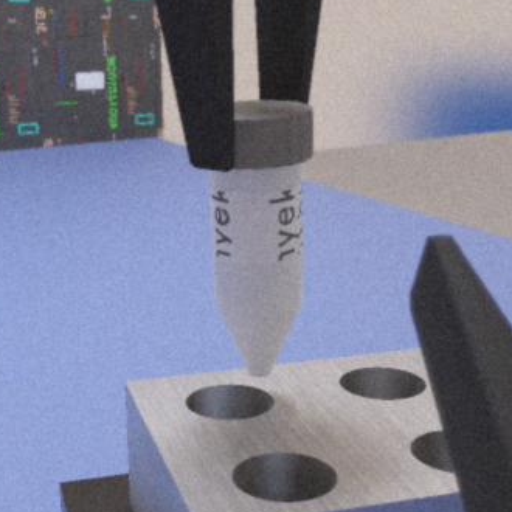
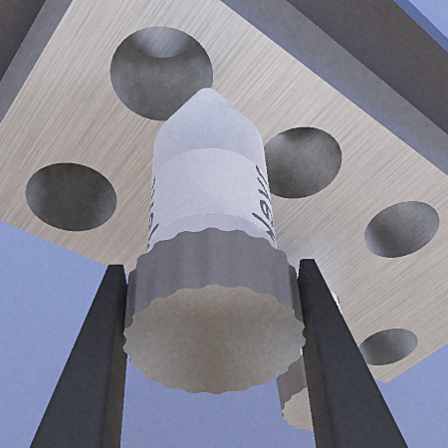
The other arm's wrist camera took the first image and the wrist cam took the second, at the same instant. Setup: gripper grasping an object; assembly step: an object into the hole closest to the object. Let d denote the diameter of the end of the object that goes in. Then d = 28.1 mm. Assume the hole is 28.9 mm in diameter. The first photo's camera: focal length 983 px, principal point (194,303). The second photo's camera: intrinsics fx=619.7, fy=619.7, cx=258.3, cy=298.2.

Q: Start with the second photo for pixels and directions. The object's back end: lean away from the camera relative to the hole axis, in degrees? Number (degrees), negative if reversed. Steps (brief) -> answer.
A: Leading end at (207,99)
50 mm back along its center line: (211,218)
If it were straight, that would be at (223,216)
The difference has a component of 1.2 px away from the camera
At about 3.29 px/mm, that's 1.2 / 3.29 = 0.4 mm
Its back end leans asin(0.4 / 50) = 0° that way
So: 0
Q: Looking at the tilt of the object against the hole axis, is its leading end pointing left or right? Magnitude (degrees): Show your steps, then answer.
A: Leading end at (207,99)
50 mm back along its center line: (211,218)
If it were straight, that would be at (223,216)
The difference has a component of 11.8 px left
At about 4.35 px/mm, that's 11.8 / 4.35 = 2.7 mm
Its back end leans asin(2.7 / 50) = 3° that way, so its leading end points right
So: Right, 3 degrees
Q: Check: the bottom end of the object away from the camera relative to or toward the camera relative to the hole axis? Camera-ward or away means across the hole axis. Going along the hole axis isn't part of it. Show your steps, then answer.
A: The second photo: leading end at (207,99), hole at (162,76)
The first photo: leading end at (260,372), hole at (229,401)
Let g be the gap along the axis, d the offset away from the second photo's camera, and s the offset to the right in the second photo
s ≈ 12.1 mm
In the second photo it looks 6.0 mm out along the axis: 0.49 g + 0.87 d - 0.06 s = 6.0
In the first photo it looks 9.3 mm out along the axis: 0.92 g - 0.22 d + 0.33 s = 9.3
Solving: g = 6.7 mm, d = 4.0 mm
So: Away
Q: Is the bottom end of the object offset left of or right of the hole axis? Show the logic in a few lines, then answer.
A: Leading end at (207,99), hole at (162,76)
Gap along the axis ≈ 6.7 mm
Pushed straight in, it lands at (205,86)
Its miss has a component of 42.4 px right
Scale that way ≈ 3.51 px/mm
Offset = 42.4 / 3.51 = 12.1 mm
So: Right
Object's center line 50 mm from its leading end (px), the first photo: (256,226)
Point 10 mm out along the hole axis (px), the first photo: (229,372)
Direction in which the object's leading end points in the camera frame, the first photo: [0.05, 0.94, 0.35]
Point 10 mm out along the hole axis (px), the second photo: (163,95)
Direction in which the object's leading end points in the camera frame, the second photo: [-0.07, -0.76, 0.65]
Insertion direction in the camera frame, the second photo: [-0.13, -0.75, 0.65]
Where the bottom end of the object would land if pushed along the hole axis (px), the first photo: (260,391)
